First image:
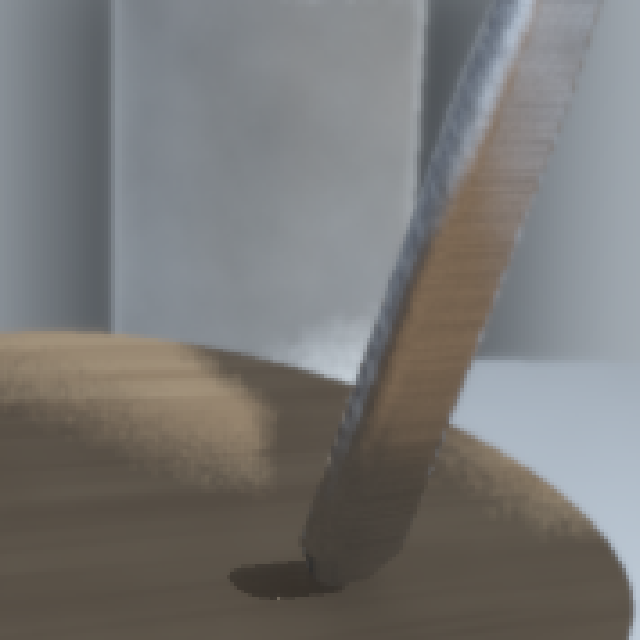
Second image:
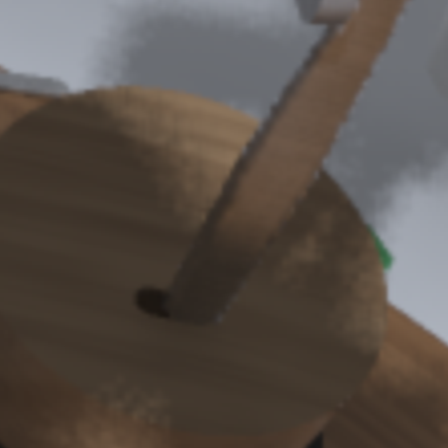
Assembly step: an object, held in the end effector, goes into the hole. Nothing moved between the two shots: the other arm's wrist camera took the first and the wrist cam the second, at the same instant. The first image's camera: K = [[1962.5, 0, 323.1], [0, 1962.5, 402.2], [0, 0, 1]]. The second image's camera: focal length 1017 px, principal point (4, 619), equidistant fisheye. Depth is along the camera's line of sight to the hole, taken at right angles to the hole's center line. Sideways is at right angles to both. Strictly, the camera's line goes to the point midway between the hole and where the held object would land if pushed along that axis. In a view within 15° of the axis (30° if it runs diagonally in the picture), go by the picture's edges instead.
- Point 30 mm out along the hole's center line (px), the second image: (210, 216)
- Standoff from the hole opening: 2.4 mm
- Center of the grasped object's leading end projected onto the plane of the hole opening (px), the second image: (184, 322)

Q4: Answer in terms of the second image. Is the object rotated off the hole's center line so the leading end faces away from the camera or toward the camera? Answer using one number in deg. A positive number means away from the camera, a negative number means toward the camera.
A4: 8.4

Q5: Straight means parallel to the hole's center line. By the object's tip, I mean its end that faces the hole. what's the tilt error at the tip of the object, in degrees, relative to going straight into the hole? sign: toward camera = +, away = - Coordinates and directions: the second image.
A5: -8.4°

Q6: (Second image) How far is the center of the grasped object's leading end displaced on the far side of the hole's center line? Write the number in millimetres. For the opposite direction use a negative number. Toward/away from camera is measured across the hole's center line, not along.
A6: -2.0

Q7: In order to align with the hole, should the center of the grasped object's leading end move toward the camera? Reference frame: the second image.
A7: No
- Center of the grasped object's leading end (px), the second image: (187, 315)
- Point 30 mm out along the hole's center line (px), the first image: (351, 324)
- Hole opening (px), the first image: (288, 579)
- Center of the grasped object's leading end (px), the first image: (341, 572)
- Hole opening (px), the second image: (166, 304)
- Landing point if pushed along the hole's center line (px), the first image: (336, 591)
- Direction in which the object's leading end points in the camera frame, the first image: [-0.28, 0.84, 0.47]
